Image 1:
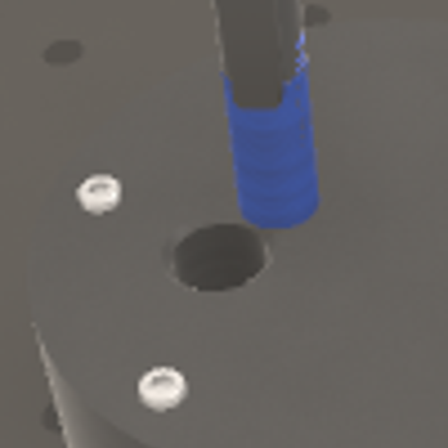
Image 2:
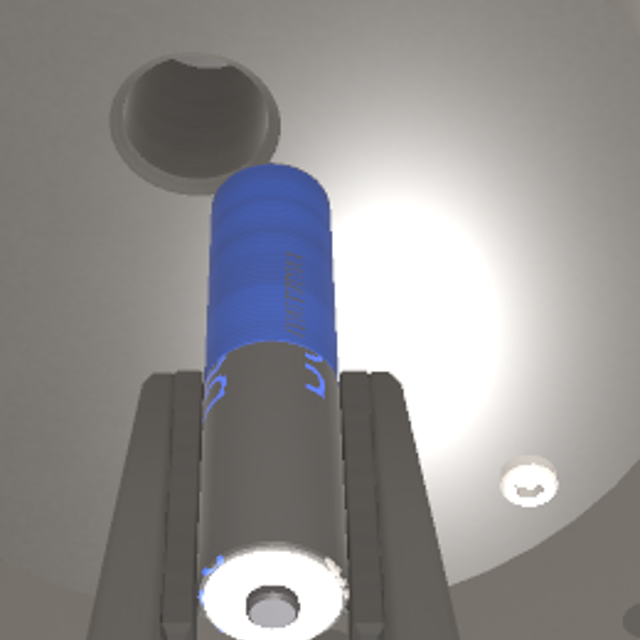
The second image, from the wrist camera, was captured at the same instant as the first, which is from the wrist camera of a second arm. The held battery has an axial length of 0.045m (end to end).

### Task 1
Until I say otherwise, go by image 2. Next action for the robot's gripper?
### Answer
Move the held battery 7.1 mm to the left and 7.1 mm toward the viewer. Then push it straight in.
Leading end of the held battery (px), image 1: (279, 205)
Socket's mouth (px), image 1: (218, 251)
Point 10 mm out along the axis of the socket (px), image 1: (207, 193)
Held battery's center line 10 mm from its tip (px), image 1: (272, 146)
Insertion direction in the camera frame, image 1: [0.04, 0.66, 0.75]
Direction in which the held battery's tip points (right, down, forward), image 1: [0.01, 0.68, 0.73]
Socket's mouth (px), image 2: (195, 125)
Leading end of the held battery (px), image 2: (270, 208)
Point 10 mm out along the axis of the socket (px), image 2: (187, 191)
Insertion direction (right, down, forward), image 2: [0.05, -0.54, 0.84]
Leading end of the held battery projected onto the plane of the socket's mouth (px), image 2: (271, 198)
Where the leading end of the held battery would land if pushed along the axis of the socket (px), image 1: (280, 214)
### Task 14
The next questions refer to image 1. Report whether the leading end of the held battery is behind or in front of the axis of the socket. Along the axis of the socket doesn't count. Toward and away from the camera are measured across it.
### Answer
Behind
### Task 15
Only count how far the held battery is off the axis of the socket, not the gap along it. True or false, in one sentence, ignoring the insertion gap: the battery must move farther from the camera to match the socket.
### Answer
False, it must not move farther from the camera.
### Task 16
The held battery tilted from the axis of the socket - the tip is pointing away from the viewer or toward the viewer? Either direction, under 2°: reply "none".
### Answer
none
